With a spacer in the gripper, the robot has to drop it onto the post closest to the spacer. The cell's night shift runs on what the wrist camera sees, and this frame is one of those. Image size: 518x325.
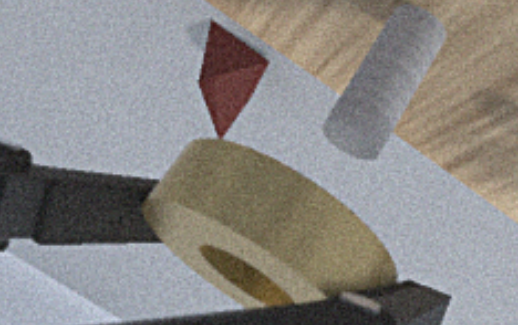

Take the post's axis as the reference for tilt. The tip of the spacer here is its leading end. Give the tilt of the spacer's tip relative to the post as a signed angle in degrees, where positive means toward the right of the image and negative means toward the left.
+3°

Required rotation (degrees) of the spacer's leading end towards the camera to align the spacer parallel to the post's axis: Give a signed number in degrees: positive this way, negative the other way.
1

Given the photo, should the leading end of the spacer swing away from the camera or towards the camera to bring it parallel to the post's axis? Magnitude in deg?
towards, 1°

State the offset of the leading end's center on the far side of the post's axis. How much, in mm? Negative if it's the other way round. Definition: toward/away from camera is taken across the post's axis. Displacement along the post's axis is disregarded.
4.9

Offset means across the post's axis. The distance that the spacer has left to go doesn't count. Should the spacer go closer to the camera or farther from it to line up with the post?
Closer

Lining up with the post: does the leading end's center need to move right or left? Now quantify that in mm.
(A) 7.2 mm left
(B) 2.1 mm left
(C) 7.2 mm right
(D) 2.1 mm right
D
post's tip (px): (350, 141)
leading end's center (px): (288, 219)
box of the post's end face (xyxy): [322, 121, 378, 160]
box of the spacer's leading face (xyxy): [185, 136, 398, 291]
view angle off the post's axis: 65°
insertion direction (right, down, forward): [0.47, -0.81, 0.36]
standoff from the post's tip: 15.6 mm
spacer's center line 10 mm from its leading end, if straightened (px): (258, 269)
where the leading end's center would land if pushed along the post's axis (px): (333, 144)
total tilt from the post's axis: 3°
